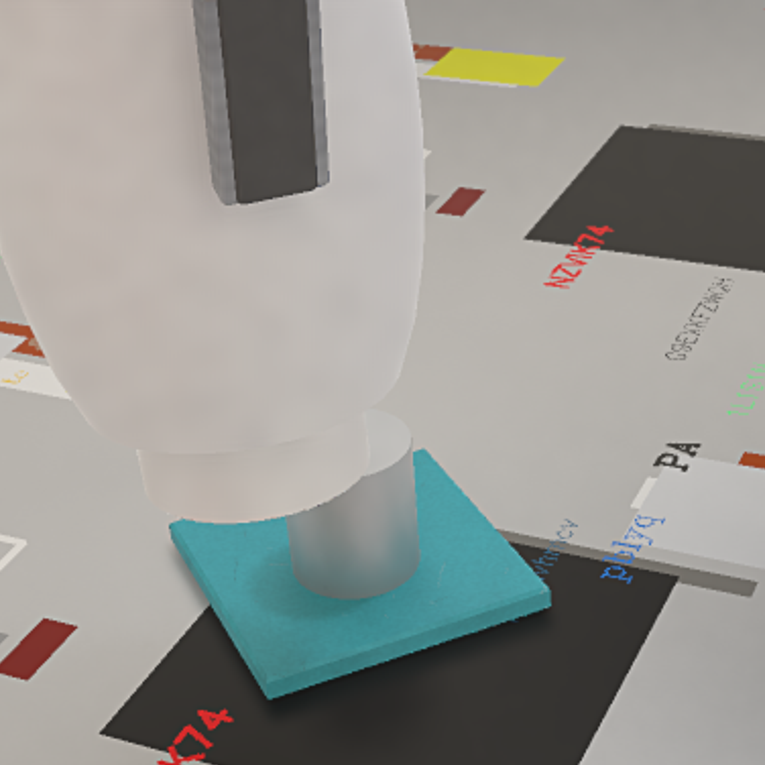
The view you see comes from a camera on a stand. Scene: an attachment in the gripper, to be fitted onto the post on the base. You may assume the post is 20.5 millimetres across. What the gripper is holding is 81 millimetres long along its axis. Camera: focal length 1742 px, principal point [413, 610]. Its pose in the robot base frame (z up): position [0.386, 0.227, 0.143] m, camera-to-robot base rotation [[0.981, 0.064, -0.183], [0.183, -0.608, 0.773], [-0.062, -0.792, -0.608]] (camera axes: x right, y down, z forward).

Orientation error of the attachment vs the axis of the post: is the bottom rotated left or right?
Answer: Right
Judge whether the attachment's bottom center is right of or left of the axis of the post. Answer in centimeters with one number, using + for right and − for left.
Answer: -1.27
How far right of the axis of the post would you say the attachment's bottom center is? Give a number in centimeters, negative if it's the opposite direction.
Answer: -1.27
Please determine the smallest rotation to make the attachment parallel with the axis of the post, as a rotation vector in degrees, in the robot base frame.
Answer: [7, 4, 0]
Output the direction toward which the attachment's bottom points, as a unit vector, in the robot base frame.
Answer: [0.07, -0.11, -0.99]
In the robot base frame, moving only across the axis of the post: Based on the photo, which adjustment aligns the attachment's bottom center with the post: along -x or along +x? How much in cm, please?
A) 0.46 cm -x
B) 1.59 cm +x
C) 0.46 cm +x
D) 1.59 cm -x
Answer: C
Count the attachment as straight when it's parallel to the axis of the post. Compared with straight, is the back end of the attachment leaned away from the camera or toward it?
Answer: Away from the camera
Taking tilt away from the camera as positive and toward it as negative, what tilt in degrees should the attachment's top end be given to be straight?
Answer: -7°
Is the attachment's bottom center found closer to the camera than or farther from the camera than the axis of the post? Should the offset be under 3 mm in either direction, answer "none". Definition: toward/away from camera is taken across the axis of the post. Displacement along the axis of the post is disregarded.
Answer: Closer
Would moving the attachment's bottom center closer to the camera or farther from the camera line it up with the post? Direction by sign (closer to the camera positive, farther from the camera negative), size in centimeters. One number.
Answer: -2.58
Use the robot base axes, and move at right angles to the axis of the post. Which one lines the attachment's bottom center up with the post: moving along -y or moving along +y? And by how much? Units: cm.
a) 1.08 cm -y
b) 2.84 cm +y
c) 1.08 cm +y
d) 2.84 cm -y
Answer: b
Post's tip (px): [344, 442]
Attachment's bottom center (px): [257, 471]
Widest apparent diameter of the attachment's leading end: 227 px
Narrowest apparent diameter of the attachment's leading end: 95 px
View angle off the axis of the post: 58°
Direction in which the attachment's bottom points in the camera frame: [0.11, 0.86, 0.50]
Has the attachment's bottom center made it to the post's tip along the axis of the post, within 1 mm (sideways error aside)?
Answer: No
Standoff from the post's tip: 1.29 cm
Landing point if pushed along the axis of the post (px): [268, 549]
